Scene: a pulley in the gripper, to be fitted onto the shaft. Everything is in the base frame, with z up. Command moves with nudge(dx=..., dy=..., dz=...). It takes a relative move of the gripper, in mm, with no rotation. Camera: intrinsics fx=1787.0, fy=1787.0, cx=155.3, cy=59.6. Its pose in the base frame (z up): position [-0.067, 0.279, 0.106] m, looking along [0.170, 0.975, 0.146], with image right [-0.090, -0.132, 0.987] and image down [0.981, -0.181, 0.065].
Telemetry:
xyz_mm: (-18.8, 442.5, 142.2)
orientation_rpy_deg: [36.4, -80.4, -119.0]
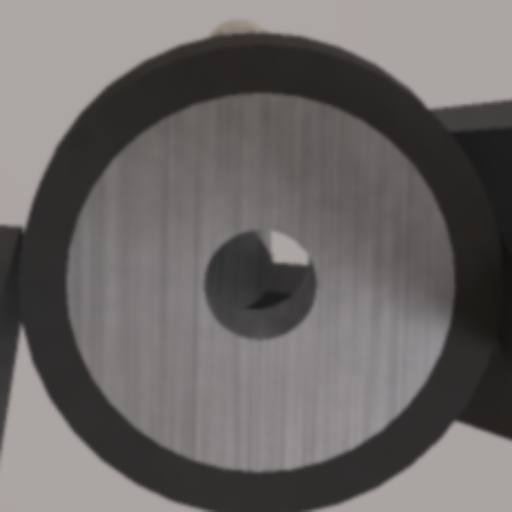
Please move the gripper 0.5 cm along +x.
nudge(dx=5.0, dy=0.0, dz=0.0)
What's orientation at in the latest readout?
[36.4, -80.4, -119.0]
